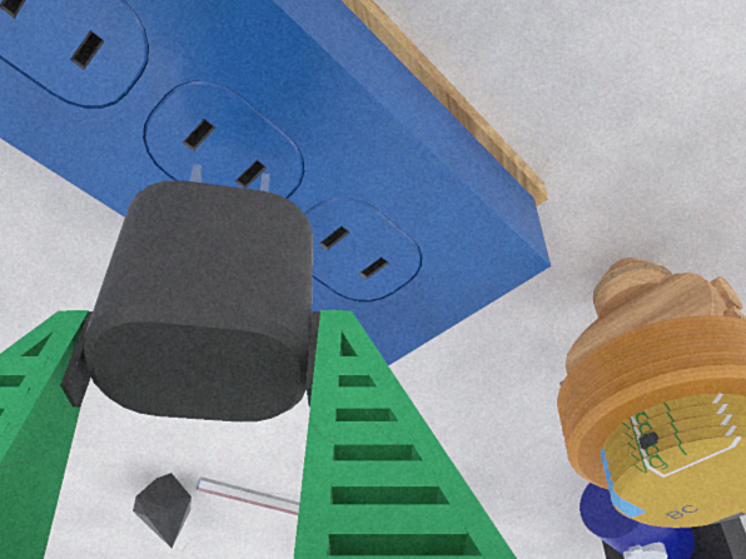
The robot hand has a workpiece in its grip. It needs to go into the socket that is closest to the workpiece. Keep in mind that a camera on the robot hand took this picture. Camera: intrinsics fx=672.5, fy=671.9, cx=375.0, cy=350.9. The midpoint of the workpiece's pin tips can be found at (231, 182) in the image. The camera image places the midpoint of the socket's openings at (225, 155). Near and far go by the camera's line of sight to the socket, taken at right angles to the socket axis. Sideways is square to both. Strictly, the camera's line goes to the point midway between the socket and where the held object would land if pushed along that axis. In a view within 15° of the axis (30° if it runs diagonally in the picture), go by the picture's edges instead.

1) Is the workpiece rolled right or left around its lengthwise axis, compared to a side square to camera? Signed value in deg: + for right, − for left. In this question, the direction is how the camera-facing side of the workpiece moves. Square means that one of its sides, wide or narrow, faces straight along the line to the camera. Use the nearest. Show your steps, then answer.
Across its tip, its midline runs from (193, 177) to (268, 187)
Square to the camera, that would run from (194, 174) to (268, 190)
So it's rolled about 6° left
So: -6

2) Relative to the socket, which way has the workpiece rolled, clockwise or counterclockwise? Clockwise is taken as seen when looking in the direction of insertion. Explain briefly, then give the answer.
Across its tip, its midline runs from (193, 177) to (268, 187)
Matched to the socket, that would run from (200, 159) to (261, 203)
So it's rolled about 35° counterclockwise
So: counterclockwise

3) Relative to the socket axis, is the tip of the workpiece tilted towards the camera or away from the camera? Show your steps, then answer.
If it were straight, the workpiece would be seen about 37° from end-on
It's seen about 33° from end-on
Its back end leans 37 - 33 = 4° towards the camera, so its tip points away from the camera
So: away

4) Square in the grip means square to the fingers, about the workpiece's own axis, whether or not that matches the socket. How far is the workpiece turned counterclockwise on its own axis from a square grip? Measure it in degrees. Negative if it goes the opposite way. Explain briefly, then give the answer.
Across its tip, its midline runs from (193, 177) to (268, 187)
Square in the fingers, that would run from (194, 183) to (268, 181)
So it's rolled about 11° clockwise
So: -11

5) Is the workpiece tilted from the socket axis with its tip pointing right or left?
left

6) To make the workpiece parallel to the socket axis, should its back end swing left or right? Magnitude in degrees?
left, 2 deg

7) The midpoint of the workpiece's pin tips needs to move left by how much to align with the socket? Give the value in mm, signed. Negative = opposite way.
2.4

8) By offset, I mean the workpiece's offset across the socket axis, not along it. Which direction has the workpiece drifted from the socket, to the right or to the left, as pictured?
It has drifted to the right.

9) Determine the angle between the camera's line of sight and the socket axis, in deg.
35 deg

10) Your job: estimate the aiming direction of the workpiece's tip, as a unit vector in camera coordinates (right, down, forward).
[-0.05, -0.73, 0.69]

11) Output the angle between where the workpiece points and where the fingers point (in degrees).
4 deg

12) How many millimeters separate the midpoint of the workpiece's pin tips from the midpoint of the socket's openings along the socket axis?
8.9 mm

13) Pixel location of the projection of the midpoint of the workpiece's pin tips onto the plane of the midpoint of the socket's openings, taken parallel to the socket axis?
(238, 156)
